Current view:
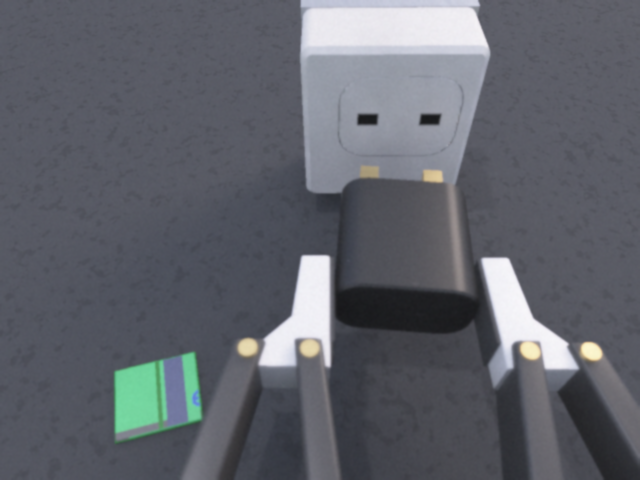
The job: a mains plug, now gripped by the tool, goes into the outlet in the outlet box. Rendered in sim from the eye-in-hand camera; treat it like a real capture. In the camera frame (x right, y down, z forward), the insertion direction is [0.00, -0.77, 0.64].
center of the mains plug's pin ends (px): (400, 171)
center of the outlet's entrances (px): (398, 119)
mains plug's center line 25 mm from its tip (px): (401, 225)
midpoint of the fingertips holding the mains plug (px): (402, 271)
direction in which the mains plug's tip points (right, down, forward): [0.08, -0.78, 0.62]
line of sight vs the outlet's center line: 38.0°
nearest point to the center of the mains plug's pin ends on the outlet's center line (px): (402, 143)
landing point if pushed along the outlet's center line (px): (397, 147)
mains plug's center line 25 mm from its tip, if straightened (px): (407, 224)
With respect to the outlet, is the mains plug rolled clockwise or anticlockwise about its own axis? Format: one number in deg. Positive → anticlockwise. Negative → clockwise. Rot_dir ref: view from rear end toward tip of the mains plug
-1.4
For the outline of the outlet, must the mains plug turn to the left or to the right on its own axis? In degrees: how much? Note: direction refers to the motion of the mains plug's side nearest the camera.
1.4° left
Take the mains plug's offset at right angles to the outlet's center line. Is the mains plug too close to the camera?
No.
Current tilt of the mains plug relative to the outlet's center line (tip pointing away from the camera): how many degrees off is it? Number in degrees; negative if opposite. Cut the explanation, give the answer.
0.0
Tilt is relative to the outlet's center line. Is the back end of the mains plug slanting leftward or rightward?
It slants leftward.
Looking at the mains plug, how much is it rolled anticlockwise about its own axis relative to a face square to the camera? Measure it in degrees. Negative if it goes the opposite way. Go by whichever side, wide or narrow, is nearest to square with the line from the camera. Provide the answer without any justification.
-8.6
